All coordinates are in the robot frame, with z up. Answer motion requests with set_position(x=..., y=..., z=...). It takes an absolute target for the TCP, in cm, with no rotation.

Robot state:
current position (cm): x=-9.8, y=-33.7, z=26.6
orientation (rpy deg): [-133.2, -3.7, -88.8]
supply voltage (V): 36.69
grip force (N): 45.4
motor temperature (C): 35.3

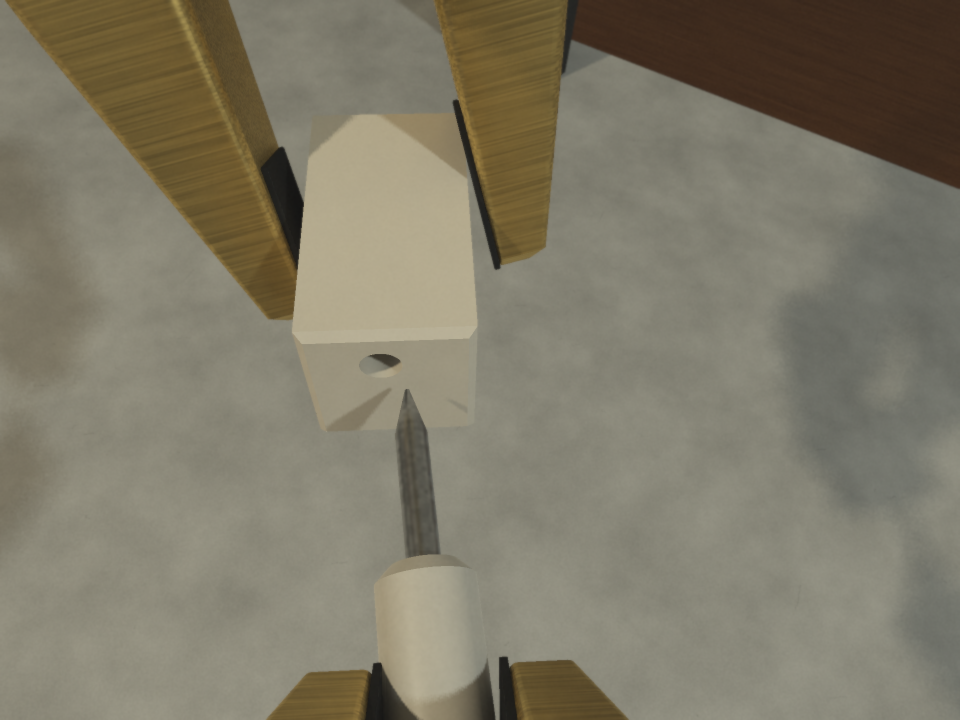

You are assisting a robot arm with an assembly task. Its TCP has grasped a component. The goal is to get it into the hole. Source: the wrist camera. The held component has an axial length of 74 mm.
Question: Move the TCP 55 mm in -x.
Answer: set_position(x=-15.3, y=-33.7, z=26.6)
